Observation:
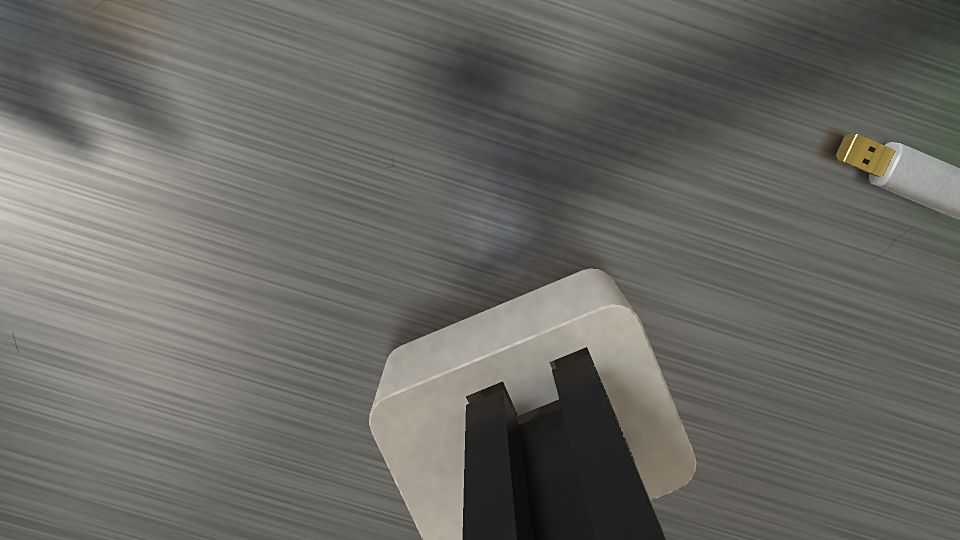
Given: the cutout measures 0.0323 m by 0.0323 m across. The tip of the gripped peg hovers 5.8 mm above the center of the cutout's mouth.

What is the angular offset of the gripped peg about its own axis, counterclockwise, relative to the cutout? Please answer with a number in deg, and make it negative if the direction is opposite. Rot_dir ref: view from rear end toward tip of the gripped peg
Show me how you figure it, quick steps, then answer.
Across its tip, its midline runs from [491, 462] to [614, 413]
Matched to the cutout, that would run from [491, 462] to [614, 413]
So it's rolled about 0°
Answer: 0
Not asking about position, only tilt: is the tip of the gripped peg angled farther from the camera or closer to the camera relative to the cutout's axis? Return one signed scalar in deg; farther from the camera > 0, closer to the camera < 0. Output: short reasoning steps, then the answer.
If it were straight, the gripped peg would be seen about 22° from end-on
It's seen about 22° from end-on
Its rear end leans 22 - 22 = 0°
Answer: 0
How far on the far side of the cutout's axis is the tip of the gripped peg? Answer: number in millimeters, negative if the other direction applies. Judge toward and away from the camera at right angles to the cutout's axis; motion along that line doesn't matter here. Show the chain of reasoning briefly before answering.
Tip at [552, 437], cutout at [550, 428]
Gap along the axis ≈ 5.8 mm
Pushed straight in, it lands at [550, 429]
Its miss has a component of 0.2 px farther from the camera
Scale that way ≈ 3.8 px/mm
Offset = 0.2 / 3.8 = 0.1 mm
Answer: 0.1
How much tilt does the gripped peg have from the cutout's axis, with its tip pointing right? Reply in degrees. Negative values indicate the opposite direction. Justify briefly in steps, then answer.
Tip at [552, 437]
30 mm back along its center line: [564, 491]
If it were straight, that would be at [564, 491]
The difference has a component of 0.1 px right
At about 4.74 px/mm, that's 0.1 / 4.74 = 0.0 mm
Its rear end leans asin(0.0 / 30) = 0° that way
Answer: 0
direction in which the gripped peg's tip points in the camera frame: [-0.01, -0.20, 0.98]
